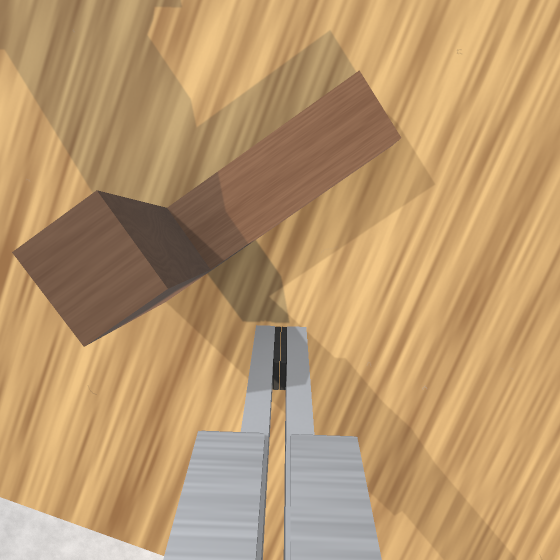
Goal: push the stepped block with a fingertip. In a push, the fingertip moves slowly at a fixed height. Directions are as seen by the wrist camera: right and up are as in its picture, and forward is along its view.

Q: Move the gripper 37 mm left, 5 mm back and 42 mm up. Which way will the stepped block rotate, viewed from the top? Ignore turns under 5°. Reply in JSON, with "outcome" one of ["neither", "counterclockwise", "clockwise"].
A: {"outcome": "clockwise"}

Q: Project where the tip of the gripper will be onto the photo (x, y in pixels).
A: (185, 234)
